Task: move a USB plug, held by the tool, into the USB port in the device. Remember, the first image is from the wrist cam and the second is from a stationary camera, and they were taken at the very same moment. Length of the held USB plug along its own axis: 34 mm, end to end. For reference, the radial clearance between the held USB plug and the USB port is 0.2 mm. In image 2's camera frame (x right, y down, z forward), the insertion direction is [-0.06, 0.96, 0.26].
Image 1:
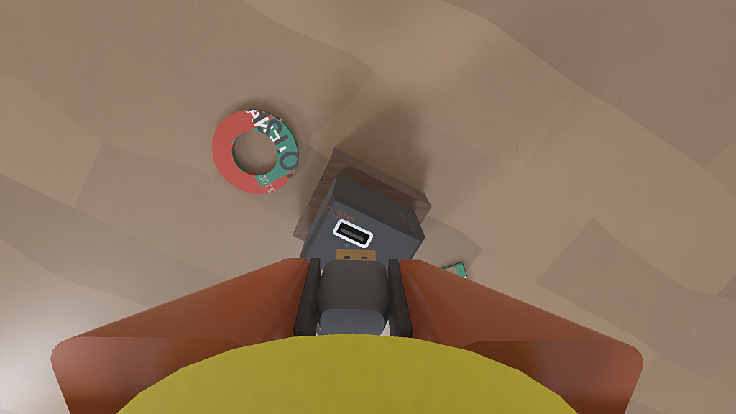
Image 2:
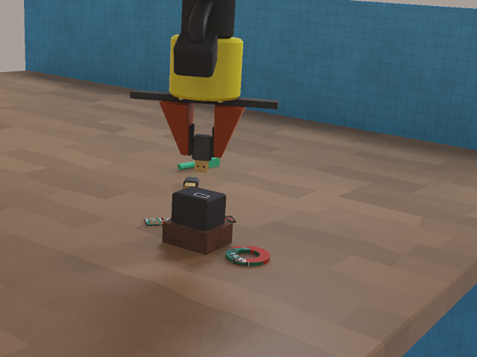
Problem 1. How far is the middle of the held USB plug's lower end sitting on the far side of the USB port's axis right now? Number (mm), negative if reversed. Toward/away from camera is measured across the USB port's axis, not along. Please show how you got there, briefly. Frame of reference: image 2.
Image 2: tip at (201, 171), USB port at (201, 195)
Image 1: tip at (355, 256), USB port at (353, 233)
Let g be the gap along the axis, d the offset away from image 2's camera, and s the offset to the right in image 2
s ≈ -1.6 mm
In image 2 it looks 21.4 mm out along the axis: 0.96 g + 0.29 d = 21.4
In image 1 it looks 6.9 mm out along the axis: 0.42 g + 0.89 d + 0.15 s = 6.9
Solving: g = 23.2 mm, d = -2.9 mm
=> -2.9
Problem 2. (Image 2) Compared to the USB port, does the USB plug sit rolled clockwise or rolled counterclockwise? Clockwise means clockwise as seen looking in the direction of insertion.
Counterclockwise
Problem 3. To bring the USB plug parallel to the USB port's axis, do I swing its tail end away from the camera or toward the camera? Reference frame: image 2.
Away
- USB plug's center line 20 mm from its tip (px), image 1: (354, 289)
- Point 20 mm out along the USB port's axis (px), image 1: (352, 259)
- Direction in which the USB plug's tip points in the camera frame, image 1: [0.01, -0.31, 0.95]
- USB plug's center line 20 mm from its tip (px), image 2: (202, 150)
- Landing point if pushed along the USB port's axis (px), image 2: (199, 196)
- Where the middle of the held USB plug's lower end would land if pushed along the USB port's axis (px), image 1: (356, 226)
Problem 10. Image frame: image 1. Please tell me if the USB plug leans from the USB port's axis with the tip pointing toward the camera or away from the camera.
Away
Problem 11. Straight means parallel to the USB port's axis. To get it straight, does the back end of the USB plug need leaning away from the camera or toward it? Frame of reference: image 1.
Away from the camera
